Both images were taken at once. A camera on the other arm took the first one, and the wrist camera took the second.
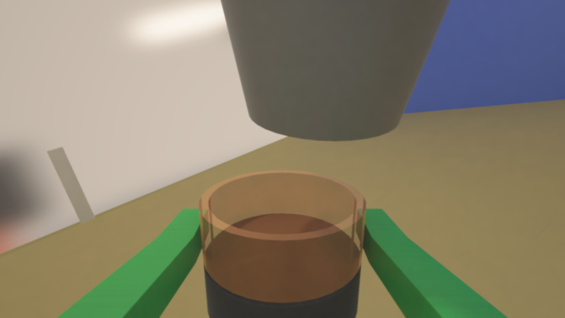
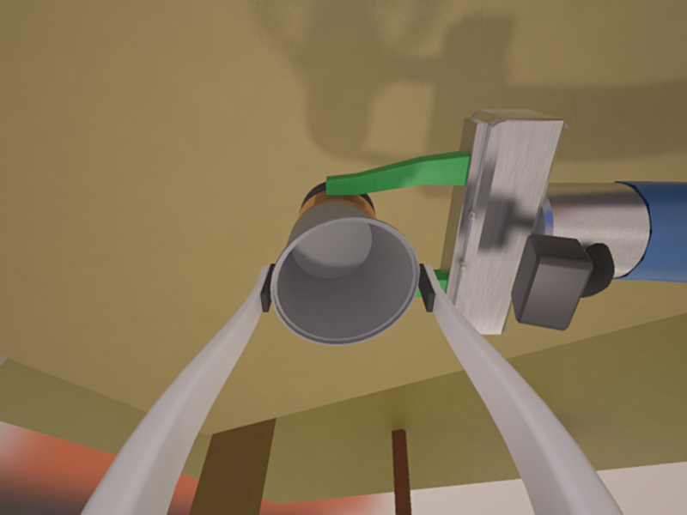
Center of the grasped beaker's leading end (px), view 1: [322, 111]
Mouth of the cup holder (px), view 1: [282, 196]
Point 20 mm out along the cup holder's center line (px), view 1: [282, 136]
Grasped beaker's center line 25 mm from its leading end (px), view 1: [328, 21]
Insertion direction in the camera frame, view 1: [0.00, 0.96, 0.29]
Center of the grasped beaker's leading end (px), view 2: [331, 242]
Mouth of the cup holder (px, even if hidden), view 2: [336, 240]
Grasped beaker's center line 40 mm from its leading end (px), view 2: [346, 283]
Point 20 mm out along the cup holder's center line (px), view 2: [336, 256]
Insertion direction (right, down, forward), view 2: [0.00, -0.49, 0.87]
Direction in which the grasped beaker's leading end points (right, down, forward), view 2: [-0.18, -0.48, 0.86]
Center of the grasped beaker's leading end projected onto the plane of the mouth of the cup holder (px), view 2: [333, 221]
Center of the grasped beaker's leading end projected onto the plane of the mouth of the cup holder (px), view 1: [319, 194]
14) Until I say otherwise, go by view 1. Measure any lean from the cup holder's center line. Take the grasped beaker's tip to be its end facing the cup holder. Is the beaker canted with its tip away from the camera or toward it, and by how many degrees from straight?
Tip away from the camera, 10°
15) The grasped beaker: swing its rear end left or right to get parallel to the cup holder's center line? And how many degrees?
Left, 1°
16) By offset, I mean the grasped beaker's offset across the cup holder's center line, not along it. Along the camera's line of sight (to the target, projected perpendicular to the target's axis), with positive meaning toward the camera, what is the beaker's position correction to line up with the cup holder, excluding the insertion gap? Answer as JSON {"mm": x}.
{"mm": 2.8}
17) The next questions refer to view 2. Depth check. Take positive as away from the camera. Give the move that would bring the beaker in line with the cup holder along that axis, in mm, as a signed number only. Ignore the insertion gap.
+12.1
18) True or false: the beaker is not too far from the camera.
True
